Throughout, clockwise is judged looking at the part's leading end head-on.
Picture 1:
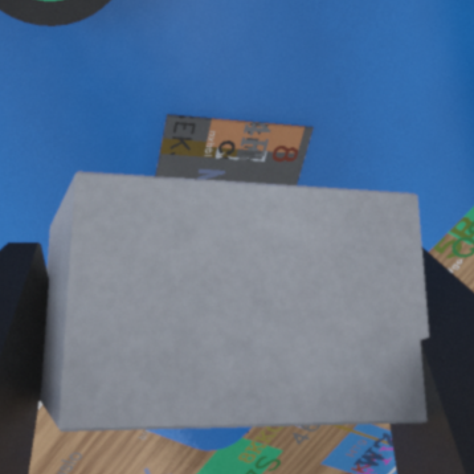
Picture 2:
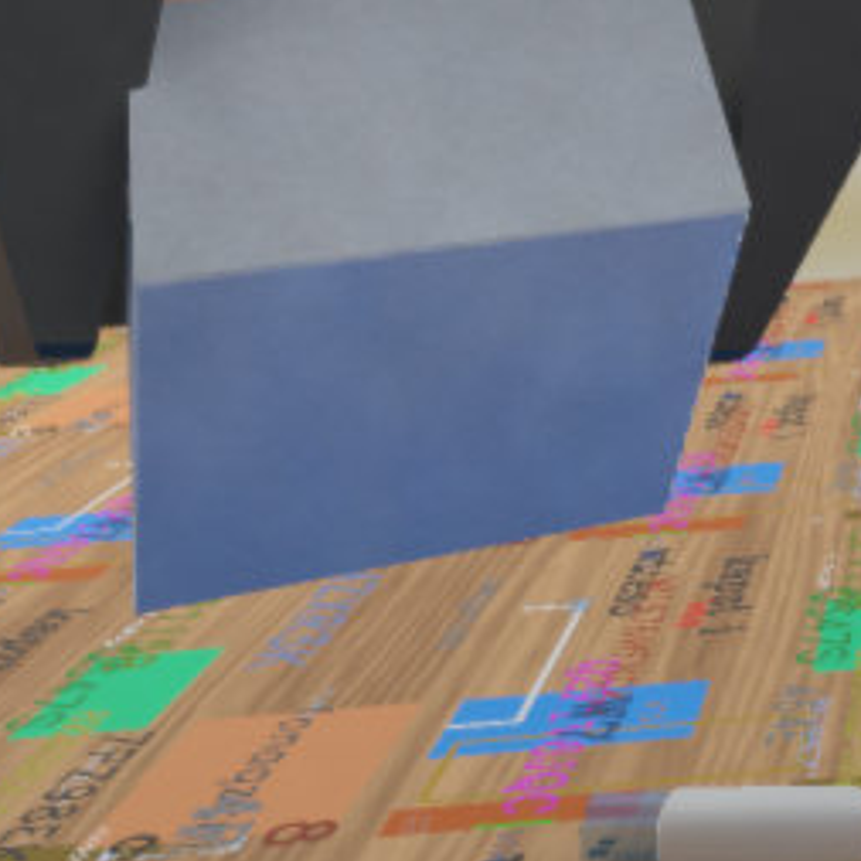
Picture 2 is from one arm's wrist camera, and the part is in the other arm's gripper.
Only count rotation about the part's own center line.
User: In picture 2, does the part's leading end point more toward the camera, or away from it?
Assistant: Toward

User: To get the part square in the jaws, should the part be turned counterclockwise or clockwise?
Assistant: Clockwise
